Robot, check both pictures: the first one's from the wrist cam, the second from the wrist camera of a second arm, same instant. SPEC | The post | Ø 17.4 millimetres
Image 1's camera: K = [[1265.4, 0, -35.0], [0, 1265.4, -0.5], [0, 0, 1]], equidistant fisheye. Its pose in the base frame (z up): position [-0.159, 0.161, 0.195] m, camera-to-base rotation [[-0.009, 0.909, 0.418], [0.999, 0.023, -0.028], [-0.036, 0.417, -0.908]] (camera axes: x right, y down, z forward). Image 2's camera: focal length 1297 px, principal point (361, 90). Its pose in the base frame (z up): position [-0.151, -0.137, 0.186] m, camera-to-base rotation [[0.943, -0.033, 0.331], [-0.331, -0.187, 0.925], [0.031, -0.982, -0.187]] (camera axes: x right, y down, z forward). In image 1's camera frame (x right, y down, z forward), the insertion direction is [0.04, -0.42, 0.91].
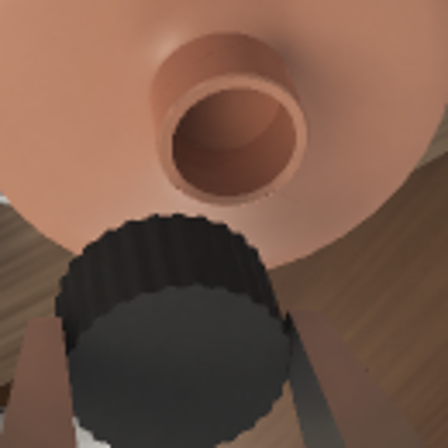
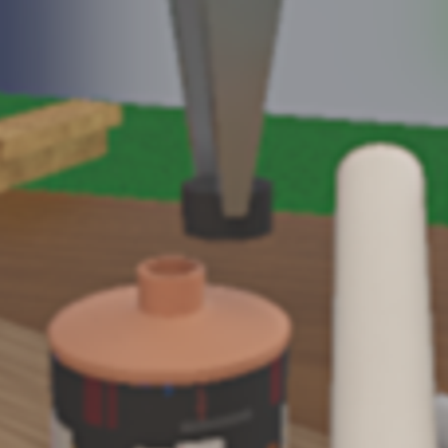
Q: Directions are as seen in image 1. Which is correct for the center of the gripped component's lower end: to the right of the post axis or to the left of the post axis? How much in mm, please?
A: Left, 11.4 mm

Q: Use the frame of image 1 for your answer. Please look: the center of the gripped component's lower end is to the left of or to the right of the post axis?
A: Left

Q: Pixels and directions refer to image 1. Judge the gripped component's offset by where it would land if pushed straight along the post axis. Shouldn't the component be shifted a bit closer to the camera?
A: Yes

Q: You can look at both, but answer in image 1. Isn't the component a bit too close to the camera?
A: No

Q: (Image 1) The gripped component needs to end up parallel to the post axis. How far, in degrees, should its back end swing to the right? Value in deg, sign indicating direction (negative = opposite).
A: -2

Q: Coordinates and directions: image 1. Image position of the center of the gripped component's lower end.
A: (162, 302)

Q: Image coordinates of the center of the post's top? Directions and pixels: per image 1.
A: (234, 143)

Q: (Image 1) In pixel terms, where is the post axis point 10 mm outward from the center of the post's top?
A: (248, 192)

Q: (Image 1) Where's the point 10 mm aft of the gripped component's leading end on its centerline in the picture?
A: (175, 361)

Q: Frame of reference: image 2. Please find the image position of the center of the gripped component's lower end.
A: (227, 229)

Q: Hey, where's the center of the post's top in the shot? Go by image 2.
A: (170, 267)

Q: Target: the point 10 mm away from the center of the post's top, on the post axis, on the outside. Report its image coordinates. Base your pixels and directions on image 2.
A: (170, 231)

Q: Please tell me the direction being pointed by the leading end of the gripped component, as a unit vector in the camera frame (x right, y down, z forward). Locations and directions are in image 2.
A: [-0.02, 0.99, 0.15]

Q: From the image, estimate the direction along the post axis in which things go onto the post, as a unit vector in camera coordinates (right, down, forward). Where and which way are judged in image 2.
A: [-0.03, 0.98, 0.19]

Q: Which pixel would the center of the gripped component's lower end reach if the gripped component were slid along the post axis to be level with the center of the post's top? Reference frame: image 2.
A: (227, 273)

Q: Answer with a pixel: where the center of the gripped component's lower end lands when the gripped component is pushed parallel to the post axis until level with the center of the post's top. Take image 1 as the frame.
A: (153, 239)

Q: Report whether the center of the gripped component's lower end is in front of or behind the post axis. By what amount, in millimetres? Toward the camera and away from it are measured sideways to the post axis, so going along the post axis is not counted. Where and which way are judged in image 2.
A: In front, 5.0 mm
